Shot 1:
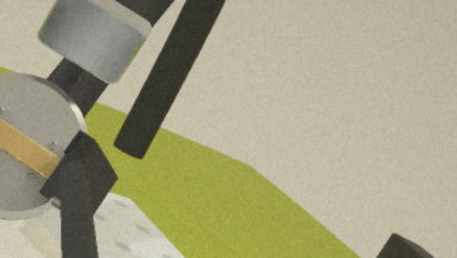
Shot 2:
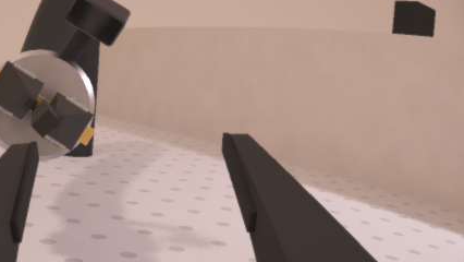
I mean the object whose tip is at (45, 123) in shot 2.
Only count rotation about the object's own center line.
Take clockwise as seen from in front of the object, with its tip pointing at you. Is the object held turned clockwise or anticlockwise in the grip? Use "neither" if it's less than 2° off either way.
Clockwise
